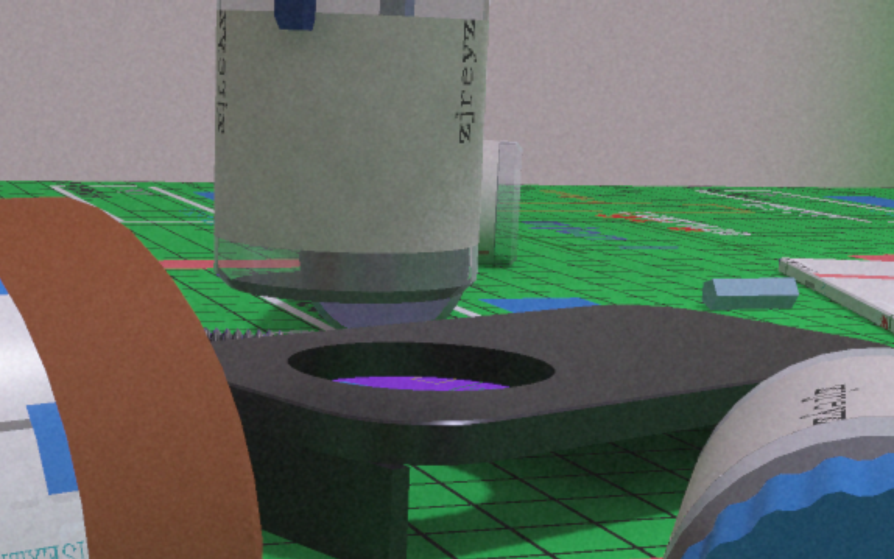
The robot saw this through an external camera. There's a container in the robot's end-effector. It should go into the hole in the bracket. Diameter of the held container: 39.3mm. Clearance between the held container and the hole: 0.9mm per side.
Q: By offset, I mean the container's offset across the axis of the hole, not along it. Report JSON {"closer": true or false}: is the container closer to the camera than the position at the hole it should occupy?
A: {"closer": true}

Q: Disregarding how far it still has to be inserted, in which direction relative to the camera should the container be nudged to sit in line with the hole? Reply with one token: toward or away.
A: away

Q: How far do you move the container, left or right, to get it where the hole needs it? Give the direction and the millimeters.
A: 12 mm right

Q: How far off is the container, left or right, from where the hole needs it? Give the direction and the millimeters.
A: 12 mm left
